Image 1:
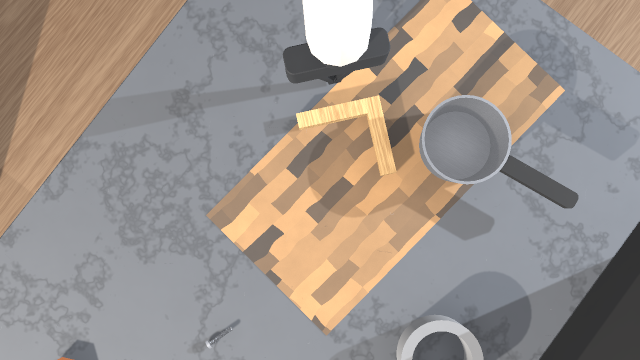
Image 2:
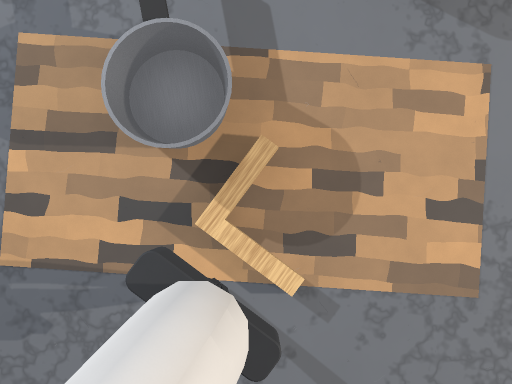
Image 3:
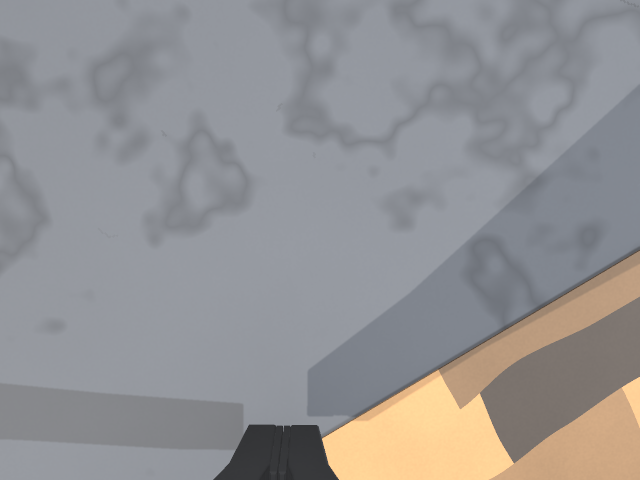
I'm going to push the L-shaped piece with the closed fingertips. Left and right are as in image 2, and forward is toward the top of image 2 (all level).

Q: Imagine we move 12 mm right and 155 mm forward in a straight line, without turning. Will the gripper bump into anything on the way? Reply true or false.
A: true
